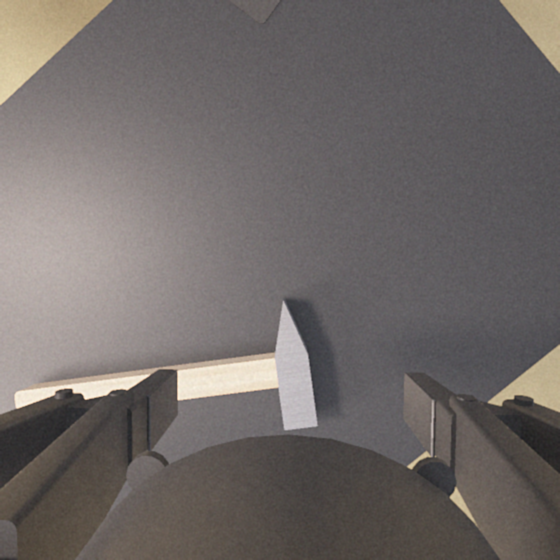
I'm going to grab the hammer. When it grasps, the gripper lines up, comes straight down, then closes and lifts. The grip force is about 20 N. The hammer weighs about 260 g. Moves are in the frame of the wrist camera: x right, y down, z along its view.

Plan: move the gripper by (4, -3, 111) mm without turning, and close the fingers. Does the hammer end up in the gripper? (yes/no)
yes
